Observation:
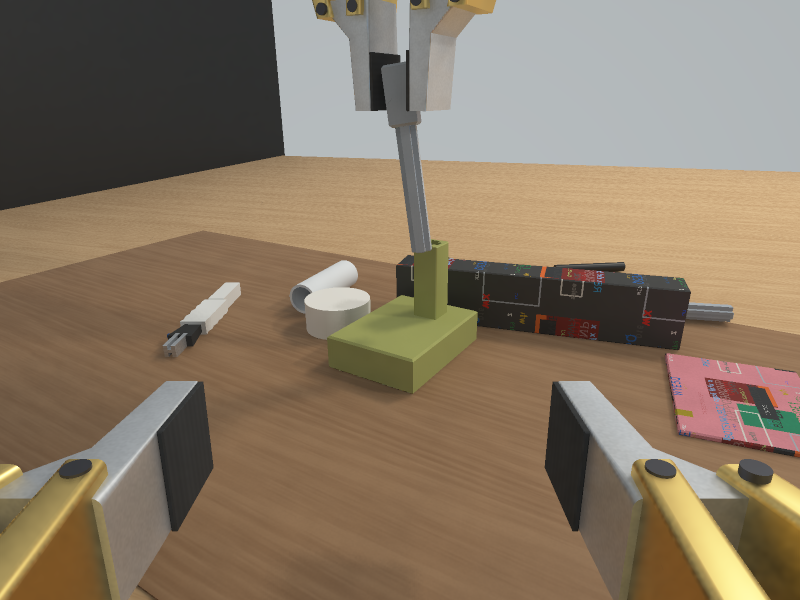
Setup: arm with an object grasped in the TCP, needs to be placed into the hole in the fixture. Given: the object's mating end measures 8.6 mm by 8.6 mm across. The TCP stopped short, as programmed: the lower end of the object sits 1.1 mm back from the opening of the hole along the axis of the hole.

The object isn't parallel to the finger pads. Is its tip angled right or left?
right
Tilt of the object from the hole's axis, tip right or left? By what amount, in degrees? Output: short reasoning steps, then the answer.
Tip at (422, 251)
50 mm back along its center line: (407, 135)
If it were straight, that would be at (422, 134)
The difference has a component of 15.9 px left
At about 2.4 px/mm, that's 15.9 / 2.4 = 6.6 mm
Its tail end leans asin(6.6 / 50) = 8° that way, so its tip points right
=> 8 degrees right
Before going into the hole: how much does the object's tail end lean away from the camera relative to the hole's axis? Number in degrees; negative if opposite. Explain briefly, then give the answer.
If it were straight, the object would be seen about 74° from end-on
It's seen about 79° from end-on
Its tail end leans 79 - 74 = 5° away from the camera, so its tip points towards the camera
=> 5
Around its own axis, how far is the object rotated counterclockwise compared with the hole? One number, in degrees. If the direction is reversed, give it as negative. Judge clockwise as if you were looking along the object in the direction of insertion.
23
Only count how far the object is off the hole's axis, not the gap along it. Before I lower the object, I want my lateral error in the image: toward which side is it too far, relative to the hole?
The left.
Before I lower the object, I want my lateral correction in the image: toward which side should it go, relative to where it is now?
The right.
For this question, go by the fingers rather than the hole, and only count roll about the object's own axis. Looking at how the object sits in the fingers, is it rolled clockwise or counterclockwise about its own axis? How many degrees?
20 degrees counterclockwise
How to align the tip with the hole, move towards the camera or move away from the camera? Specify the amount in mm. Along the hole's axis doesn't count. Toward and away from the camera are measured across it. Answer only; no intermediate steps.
18.8 mm away
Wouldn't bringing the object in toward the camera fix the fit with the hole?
No
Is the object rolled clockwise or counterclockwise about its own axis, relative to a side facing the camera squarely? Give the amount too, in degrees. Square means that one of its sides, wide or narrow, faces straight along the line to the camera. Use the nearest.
9 degrees clockwise
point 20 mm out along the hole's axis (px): (432, 201)
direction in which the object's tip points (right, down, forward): [0.14, 0.95, 0.28]
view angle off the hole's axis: 75 degrees
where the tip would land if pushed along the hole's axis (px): (421, 253)
